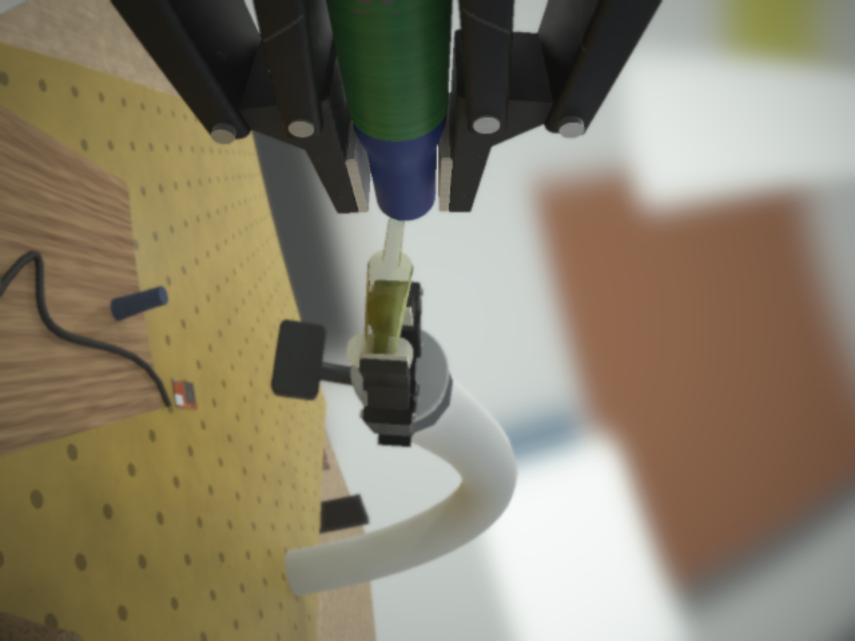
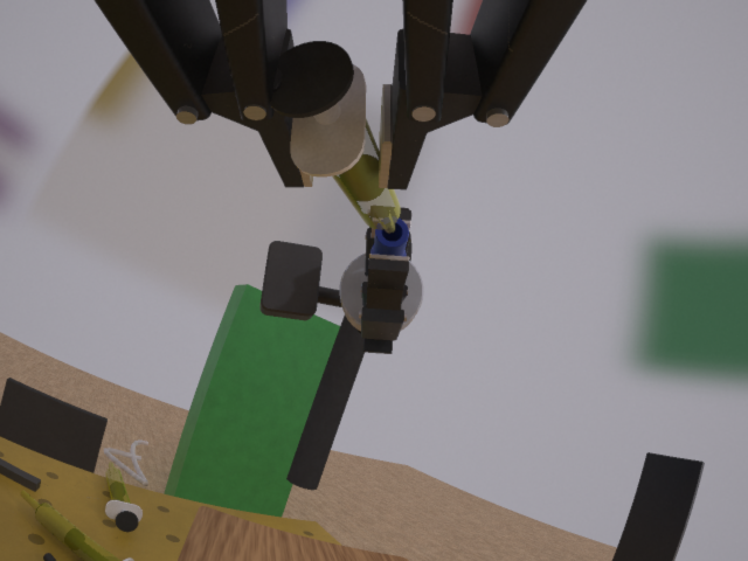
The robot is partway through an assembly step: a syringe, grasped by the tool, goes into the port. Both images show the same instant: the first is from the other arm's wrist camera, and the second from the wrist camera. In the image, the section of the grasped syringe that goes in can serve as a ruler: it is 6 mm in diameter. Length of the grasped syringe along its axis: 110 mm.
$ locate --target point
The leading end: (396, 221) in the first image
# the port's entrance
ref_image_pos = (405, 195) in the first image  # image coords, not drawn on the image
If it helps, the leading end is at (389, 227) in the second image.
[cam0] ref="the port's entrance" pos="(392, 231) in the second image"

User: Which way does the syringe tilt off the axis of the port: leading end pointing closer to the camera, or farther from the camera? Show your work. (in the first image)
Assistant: Leading end at (396, 221)
50 mm back along its center line: (385, 305)
If it were straight, that would be at (404, 282)
The difference has a component of 22.3 px closer to the camera
At about 2.47 px/mm, that's 22.3 / 2.47 = 9.0 mm
Its tail end leans asin(9.0 / 50) = 10° that way, so its leading end points farther from the camera
=> Farther
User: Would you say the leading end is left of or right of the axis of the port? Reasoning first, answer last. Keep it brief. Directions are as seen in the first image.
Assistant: Leading end at (396, 221), port at (405, 195)
Gap along the axis ≈ 11.8 mm
Pushed straight in, it lands at (393, 201)
Its miss has a component of 12.7 px left
Scale that way ≈ 3.76 px/mm
Offset = 12.7 / 3.76 = 3.4 mm
=> Left
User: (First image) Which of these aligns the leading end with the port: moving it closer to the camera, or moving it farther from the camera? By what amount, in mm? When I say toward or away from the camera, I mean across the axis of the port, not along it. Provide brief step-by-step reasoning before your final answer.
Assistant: The first image: leading end at (396, 221), port at (405, 195)
The second image: leading end at (389, 227), port at (392, 231)
Let g be the gap along the axis, d the offset away from the first image's camera, and s the offset to the right in the first image
s ≈ -3.4 mm
In the first image it looks 7.3 mm out along the axis: 0.52 g - 0.86 d - 0.02 s = 7.3
In the second image it looks -1.3 mm across the axis (right is positive): 1.0 d + 0.02 s = -1.3
Solving: g = 11.9 mm, d = -1.2 mm
=> Farther, 1.2 mm
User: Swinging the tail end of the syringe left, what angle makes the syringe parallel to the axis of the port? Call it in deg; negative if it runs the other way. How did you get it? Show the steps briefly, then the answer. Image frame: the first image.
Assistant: Leading end at (396, 221)
50 mm back along its center line: (385, 305)
If it were straight, that would be at (404, 282)
The difference has a component of 21.4 px left
At about 2.62 px/mm, that's 21.4 / 2.62 = 8.2 mm
Its tail end leans asin(8.2 / 50) = 9° that way, so its leading end points right
=> -9
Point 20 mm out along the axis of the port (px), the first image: (408, 229)
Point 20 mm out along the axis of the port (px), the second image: (395, 213)
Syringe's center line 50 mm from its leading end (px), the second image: (367, 185)
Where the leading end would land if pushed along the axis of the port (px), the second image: (388, 237)
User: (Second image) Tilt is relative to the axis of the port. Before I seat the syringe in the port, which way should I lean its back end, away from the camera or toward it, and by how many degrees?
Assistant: Away from the camera, by 9 degrees.
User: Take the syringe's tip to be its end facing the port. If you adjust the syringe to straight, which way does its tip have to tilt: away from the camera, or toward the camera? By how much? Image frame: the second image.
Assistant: Toward the camera, 9 degrees
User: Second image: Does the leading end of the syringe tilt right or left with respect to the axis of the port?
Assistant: Right
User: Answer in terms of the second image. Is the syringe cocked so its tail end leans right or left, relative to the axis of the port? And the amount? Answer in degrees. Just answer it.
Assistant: Left, 11 degrees
